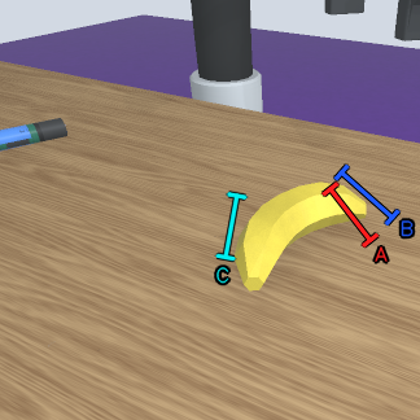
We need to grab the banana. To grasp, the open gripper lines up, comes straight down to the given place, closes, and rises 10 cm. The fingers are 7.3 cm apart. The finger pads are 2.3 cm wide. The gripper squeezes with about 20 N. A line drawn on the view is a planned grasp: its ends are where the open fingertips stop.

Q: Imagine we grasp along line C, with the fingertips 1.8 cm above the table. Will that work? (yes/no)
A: no
